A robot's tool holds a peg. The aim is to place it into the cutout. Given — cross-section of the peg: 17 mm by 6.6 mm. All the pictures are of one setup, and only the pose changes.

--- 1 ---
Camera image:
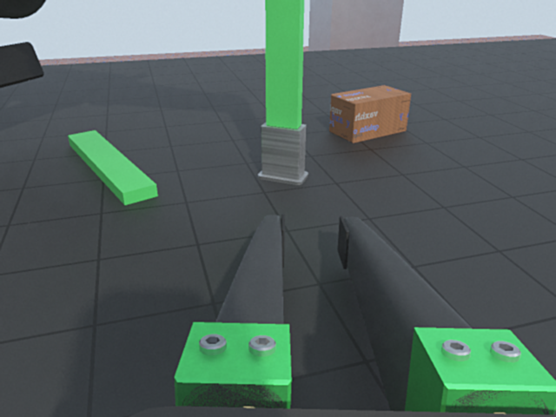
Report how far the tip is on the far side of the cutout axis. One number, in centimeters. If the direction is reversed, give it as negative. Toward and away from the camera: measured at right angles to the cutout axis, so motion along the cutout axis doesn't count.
0.0

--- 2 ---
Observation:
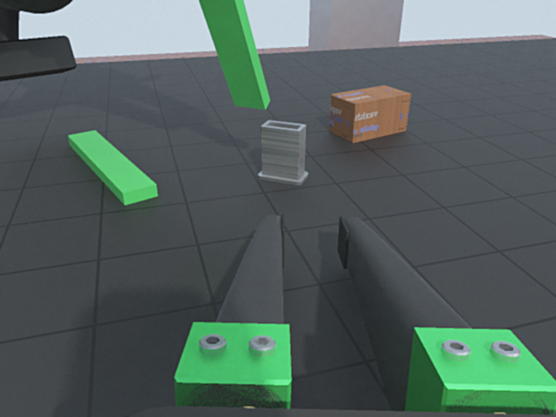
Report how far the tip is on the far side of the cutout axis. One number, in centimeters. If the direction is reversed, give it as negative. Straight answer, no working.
0.1

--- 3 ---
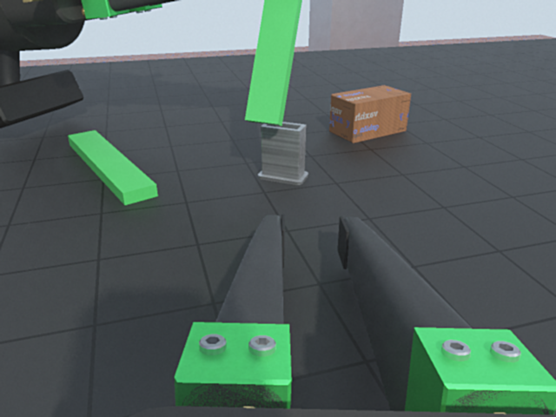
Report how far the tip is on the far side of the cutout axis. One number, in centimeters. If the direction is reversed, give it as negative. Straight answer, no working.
-1.3

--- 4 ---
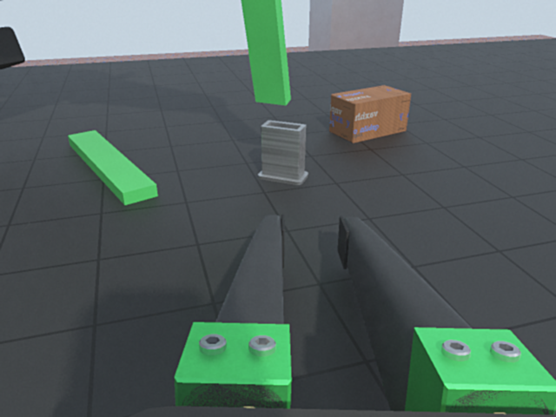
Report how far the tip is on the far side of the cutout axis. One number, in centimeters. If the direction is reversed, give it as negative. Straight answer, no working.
0.5

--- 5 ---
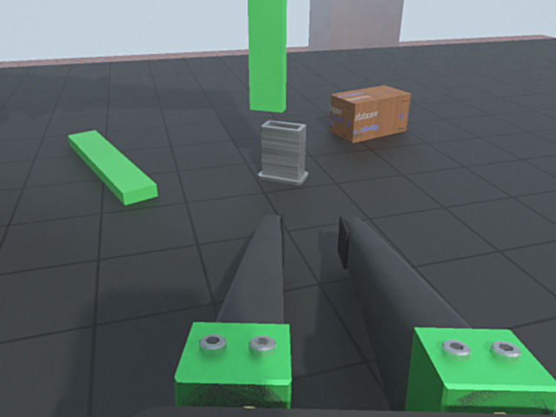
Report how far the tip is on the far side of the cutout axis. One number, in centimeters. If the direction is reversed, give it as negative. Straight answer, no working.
0.0

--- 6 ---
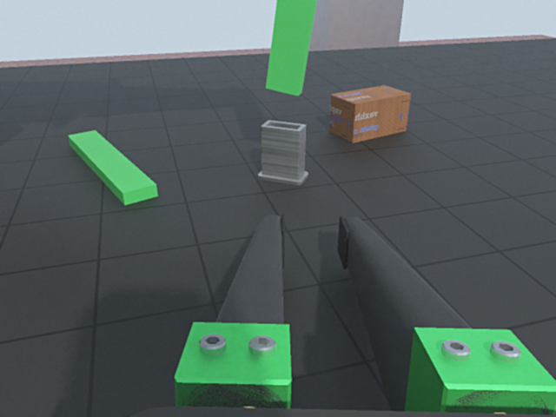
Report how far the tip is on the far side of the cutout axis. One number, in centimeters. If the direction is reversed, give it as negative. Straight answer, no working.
0.0

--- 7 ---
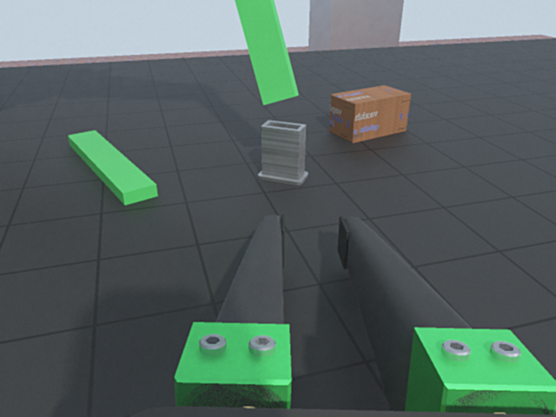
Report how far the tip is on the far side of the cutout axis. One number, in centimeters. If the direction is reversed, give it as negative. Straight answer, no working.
-0.4

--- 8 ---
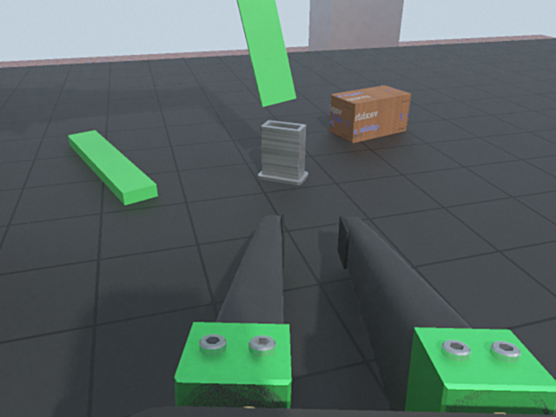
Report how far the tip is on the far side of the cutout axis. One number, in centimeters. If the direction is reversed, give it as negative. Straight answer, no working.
-0.4
